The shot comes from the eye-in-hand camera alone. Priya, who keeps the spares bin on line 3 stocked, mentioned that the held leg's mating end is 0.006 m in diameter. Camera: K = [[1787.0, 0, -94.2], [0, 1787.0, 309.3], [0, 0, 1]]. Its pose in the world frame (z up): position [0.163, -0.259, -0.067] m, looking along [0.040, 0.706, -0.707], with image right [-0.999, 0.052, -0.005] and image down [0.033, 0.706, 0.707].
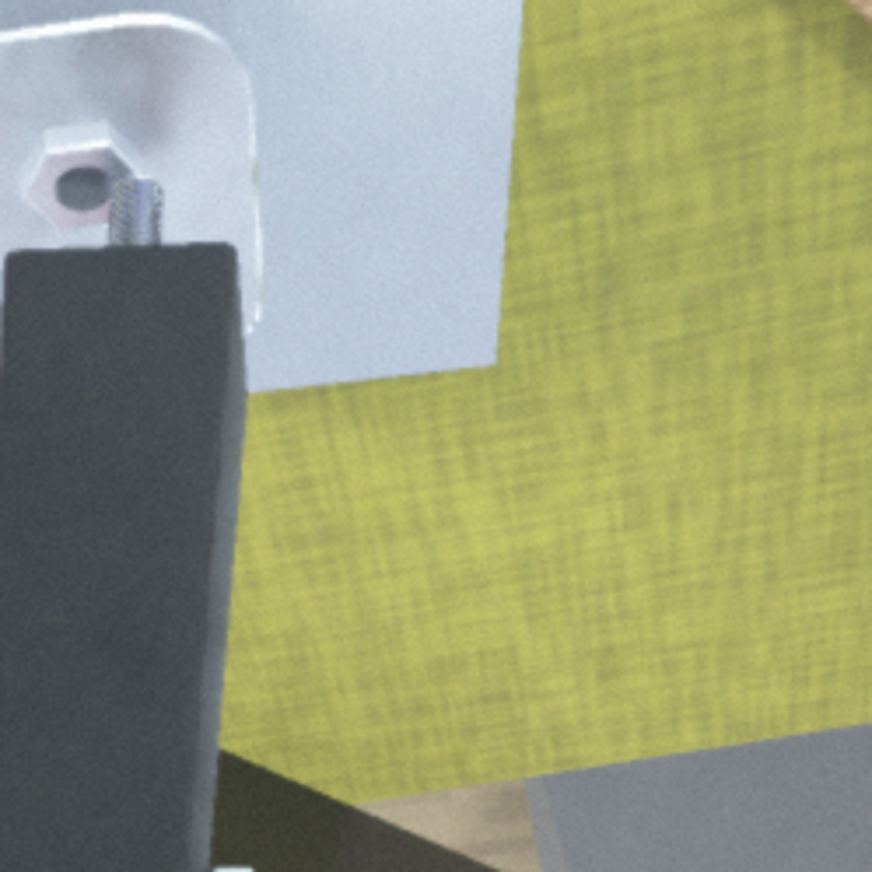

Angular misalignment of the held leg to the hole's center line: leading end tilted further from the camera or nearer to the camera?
Further

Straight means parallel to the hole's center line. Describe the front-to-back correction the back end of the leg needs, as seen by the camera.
Leaning away from the camera

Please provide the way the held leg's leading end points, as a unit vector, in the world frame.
[-0.13, 0.03, -0.99]

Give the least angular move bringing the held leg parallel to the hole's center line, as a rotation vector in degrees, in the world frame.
[-2, -7, 0]

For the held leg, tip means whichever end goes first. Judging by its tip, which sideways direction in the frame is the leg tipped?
Right

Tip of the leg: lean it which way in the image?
Left

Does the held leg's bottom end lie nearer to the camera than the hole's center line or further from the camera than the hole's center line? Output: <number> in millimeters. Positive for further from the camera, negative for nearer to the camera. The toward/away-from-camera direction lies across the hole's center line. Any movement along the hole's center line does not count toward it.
1

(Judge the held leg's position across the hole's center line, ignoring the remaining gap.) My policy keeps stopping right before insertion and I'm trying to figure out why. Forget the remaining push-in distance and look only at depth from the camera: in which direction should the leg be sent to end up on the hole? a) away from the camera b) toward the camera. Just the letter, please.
b

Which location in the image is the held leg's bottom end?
[137, 192]

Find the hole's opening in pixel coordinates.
[83, 188]

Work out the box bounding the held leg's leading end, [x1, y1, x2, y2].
[111, 171, 164, 212]

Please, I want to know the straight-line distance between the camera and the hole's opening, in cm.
19.7 cm

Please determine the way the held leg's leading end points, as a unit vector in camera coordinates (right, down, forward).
[0.14, -0.69, 0.71]

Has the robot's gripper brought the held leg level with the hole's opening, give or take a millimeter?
Yes

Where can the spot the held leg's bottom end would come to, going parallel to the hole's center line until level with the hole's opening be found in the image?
[137, 189]
